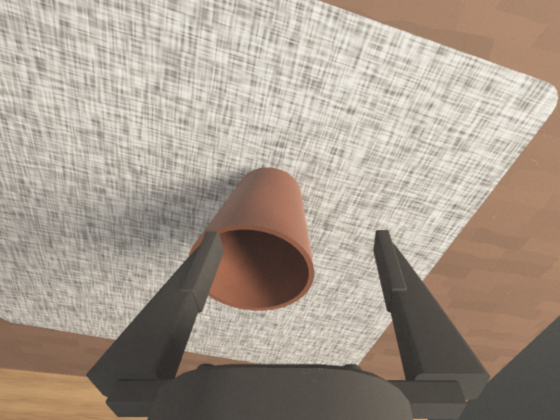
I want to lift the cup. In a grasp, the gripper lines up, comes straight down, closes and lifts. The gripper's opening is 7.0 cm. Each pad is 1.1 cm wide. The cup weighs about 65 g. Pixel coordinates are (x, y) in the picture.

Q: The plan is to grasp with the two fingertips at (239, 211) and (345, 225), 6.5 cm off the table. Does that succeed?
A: No
